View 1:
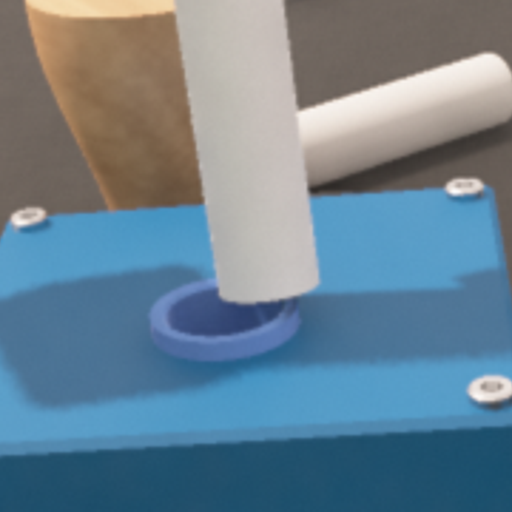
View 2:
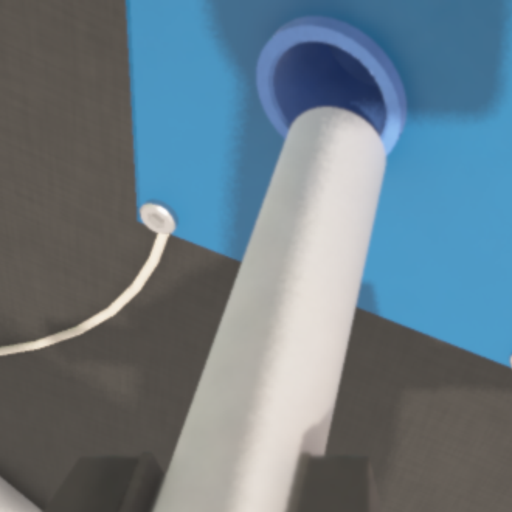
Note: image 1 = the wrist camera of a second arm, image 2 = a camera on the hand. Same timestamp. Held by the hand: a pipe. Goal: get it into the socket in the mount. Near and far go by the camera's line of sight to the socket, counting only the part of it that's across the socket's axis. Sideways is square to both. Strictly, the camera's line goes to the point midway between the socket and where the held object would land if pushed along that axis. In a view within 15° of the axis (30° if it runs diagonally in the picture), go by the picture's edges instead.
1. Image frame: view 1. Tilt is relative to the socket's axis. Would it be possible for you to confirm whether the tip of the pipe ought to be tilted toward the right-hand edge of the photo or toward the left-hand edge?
It ought to be tilted toward the left-hand edge.
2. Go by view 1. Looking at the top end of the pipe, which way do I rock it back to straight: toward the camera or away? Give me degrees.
Toward the camera, 10°
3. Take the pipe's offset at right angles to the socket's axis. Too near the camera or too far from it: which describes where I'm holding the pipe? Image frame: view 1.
Too far from it.
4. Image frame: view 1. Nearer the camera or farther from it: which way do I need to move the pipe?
Nearer the camera.
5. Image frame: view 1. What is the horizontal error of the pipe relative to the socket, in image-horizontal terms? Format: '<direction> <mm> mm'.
right 8 mm
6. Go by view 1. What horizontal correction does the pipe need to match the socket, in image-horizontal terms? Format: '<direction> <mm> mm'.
left 8 mm
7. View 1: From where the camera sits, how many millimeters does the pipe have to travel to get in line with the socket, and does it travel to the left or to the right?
8 mm, to the left
